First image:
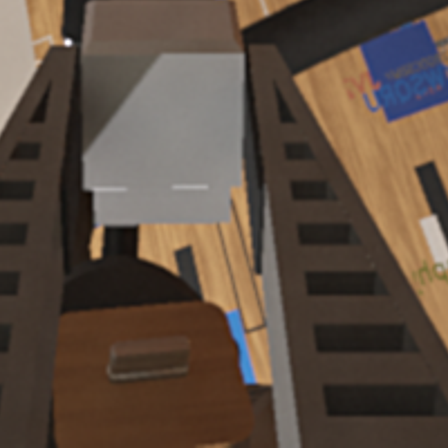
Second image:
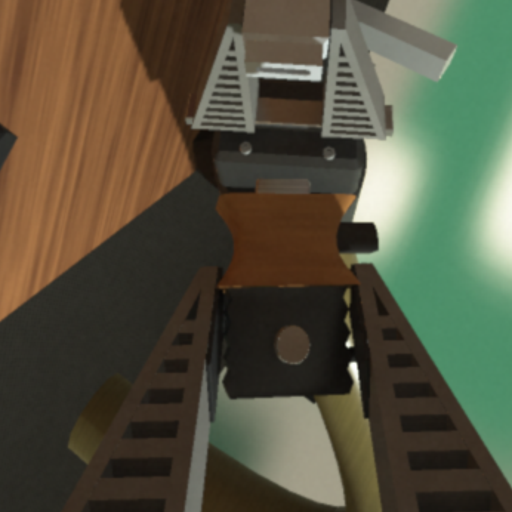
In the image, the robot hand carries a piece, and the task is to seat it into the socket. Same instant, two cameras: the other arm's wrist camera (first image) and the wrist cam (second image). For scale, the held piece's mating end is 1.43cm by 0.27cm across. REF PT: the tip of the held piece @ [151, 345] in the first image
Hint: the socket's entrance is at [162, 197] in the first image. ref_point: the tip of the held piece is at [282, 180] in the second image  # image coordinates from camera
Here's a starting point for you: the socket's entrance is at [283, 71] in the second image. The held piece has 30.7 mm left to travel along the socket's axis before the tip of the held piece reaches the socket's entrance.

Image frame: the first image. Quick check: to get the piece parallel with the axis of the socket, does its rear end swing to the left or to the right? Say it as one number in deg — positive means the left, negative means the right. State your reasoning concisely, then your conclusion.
Leading end at [151, 345]
20 mm back along its center line: [141, 437]
If it were straight, that would be at [151, 436]
The difference has a component of 9.9 px to the left
At about 5.52 px/mm, that's 9.9 / 5.52 = 1.8 mm
Its rear end leans asin(1.8 / 20) = 5° that way, so its leading end points to the right
So: -5
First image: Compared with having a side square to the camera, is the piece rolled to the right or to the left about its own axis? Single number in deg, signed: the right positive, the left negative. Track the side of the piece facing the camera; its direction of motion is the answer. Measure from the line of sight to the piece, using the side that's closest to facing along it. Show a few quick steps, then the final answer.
Across its leading end, its midline runs from [113, 349] to [188, 342]
Square to the camera, that would run from [113, 339] to [189, 351]
So it's rolled about 15° to the right
So: 15
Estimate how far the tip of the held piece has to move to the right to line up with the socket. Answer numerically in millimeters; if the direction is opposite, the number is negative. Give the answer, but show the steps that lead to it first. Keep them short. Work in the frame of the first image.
Leading end at [151, 345], socket at [162, 197]
Gap along the axis ≈ 30.7 mm
Pushed straight in, it lands at [150, 197]
Its miss has a component of 11.9 px to the left
Scale that way ≈ 5.89 px/mm
Offset = 11.9 / 5.89 = 2.0 mm
So: 2.0
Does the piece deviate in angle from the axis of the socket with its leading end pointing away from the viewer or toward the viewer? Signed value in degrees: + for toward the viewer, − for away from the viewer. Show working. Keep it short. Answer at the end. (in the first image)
Leading end at [151, 345]
20 mm back along its center line: [141, 437]
If it were straight, that would be at [151, 436]
The difference has a component of 1.9 px toward the viewer
At about 5.96 px/mm, that's 1.9 / 5.96 = 0.3 mm
Its rear end leans asin(0.3 / 20) = 1° that way, so its leading end points away from the viewer
So: -1
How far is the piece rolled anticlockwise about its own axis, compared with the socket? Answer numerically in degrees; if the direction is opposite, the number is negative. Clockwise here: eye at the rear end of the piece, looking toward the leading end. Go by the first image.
-9
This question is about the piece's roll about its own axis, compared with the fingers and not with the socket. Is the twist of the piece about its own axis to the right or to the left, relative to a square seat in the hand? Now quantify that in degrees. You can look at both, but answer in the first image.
Right, 9 degrees
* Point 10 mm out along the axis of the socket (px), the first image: [162, 247]
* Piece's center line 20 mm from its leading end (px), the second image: [284, 263]
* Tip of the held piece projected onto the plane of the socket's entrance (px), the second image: [290, 71]
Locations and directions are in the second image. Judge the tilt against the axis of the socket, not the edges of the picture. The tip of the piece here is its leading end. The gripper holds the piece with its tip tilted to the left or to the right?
The tip is tilted to the left.
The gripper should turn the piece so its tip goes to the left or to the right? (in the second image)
So the tip goes to the right.
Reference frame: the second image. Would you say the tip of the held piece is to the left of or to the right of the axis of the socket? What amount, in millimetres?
Right, 2.0 mm
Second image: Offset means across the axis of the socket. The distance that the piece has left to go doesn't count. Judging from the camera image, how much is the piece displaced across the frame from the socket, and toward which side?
2.0 mm toward the right
